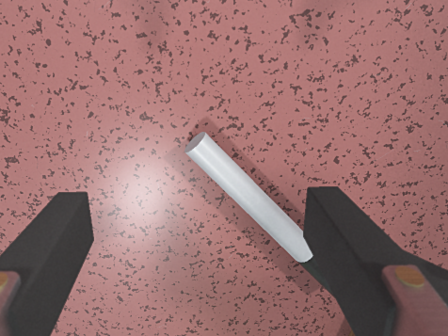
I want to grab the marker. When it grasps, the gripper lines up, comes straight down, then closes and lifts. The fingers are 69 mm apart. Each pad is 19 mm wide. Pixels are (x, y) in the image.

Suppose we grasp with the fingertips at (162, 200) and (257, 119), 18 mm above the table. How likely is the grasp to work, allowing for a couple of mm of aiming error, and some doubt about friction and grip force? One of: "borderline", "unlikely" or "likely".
unlikely
